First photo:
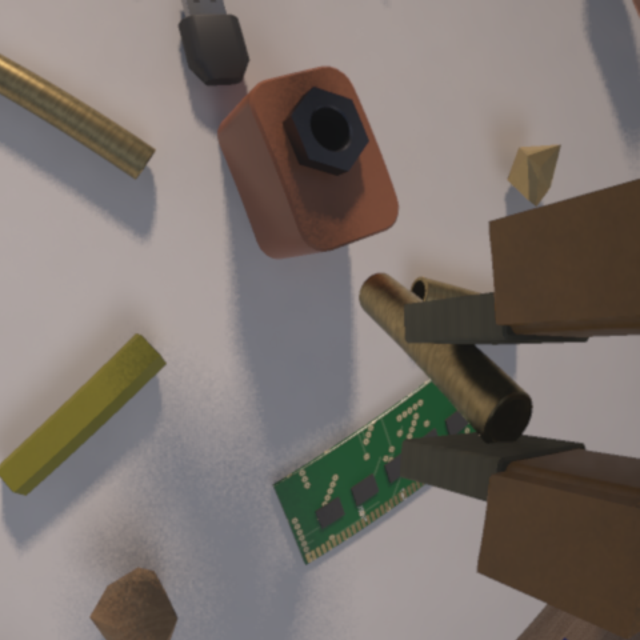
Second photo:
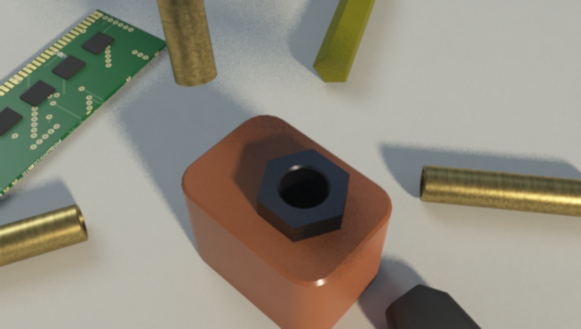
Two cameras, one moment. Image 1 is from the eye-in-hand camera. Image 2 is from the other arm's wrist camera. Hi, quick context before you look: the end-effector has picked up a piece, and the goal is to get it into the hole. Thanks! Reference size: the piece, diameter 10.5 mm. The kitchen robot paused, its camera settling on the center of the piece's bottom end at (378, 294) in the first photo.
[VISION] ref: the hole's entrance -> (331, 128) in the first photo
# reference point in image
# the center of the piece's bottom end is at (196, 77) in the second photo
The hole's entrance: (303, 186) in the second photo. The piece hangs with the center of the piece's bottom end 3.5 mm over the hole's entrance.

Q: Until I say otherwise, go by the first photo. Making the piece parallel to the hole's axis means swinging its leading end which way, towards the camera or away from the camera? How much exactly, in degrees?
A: Towards, 10 degrees
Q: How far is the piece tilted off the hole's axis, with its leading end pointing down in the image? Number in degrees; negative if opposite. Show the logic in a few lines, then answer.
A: Leading end at (378, 294)
50 mm back along its center line: (498, 409)
If it were straight, that would be at (532, 297)
The difference has a component of 99.2 px down in the image
At about 6.24 px/mm, that's 99.2 / 6.24 = 15.9 mm
Its back end leans asin(15.9 / 50) = 19° that way, so its leading end points up in the image
Final answer: -19
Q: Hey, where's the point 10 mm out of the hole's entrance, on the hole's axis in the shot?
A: (351, 116)
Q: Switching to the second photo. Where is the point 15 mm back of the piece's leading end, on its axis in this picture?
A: (183, 18)
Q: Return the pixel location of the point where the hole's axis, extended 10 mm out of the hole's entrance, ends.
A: (304, 158)
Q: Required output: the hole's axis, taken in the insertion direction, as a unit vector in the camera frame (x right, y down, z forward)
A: [0.00, 0.60, 0.80]
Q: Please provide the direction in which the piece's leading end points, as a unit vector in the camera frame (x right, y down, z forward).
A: [0.11, 0.84, 0.54]
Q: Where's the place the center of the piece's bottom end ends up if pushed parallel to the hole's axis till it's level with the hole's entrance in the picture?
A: (197, 87)
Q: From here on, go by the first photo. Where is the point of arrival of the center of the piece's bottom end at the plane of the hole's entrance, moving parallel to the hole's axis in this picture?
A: (370, 294)
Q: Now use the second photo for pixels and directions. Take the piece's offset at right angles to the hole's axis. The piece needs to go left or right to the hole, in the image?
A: Right
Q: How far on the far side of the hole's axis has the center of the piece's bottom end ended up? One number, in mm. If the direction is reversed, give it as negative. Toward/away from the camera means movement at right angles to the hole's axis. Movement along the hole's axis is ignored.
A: 32.9
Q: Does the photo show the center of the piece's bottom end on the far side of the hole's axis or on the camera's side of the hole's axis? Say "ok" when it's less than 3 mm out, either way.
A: Far side
